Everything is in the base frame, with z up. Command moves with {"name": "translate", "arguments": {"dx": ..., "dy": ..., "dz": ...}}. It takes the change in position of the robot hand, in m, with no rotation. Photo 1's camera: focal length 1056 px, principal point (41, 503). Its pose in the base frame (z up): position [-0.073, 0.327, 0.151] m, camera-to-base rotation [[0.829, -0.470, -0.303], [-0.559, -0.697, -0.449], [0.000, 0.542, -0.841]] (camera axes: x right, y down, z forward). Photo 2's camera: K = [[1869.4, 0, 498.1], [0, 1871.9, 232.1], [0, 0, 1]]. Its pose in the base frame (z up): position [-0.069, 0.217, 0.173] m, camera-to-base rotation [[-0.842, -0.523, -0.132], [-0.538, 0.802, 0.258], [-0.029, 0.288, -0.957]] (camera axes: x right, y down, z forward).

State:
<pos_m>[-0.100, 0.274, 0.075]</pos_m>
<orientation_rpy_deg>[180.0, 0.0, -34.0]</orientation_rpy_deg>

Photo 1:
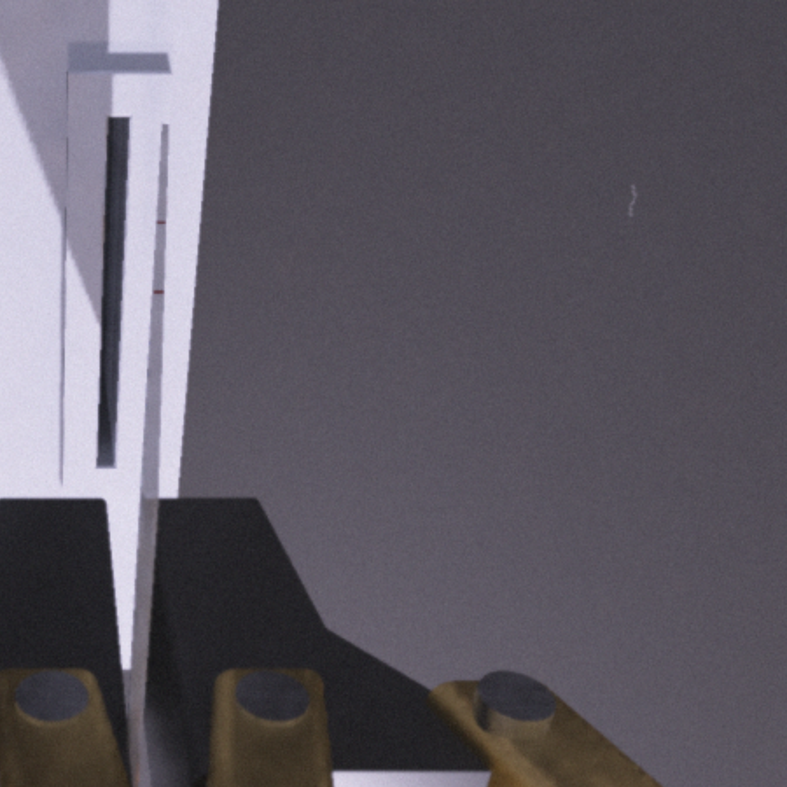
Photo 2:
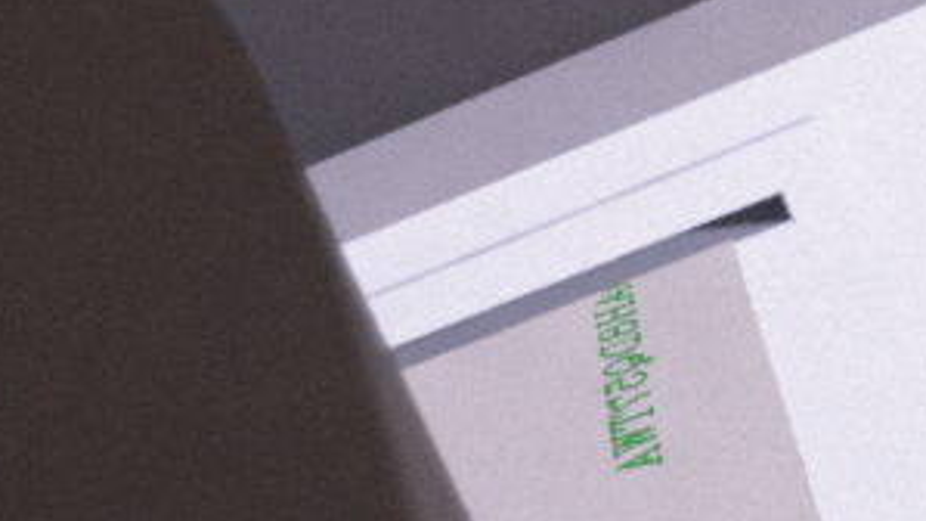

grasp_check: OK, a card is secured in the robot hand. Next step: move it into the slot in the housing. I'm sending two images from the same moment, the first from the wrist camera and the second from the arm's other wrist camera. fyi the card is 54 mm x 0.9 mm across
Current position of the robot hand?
[-0.100, 0.274, 0.075]
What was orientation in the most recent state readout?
[180.0, 0.0, -34.0]
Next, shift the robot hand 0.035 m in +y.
{"name": "translate", "arguments": {"dx": 0.000, "dy": 0.035, "dz": 0.000}}
